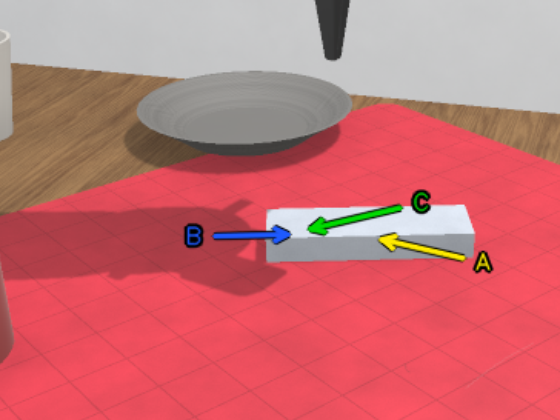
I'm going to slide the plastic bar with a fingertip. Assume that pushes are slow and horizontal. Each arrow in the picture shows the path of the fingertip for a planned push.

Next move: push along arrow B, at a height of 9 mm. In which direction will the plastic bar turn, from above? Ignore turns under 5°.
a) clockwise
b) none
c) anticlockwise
b
